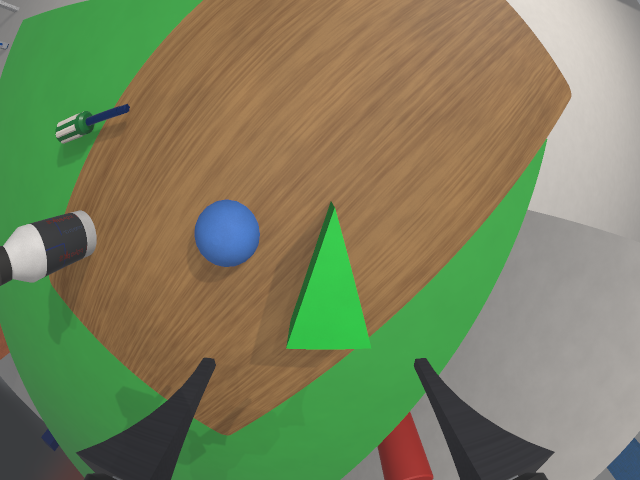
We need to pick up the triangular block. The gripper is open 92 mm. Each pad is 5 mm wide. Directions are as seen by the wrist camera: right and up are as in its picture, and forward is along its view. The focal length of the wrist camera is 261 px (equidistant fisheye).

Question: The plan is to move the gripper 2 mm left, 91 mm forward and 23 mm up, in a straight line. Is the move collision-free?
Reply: Yes.

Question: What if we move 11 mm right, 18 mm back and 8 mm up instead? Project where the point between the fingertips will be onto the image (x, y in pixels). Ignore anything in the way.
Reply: (343, 369)

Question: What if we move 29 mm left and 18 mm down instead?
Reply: (253, 397)
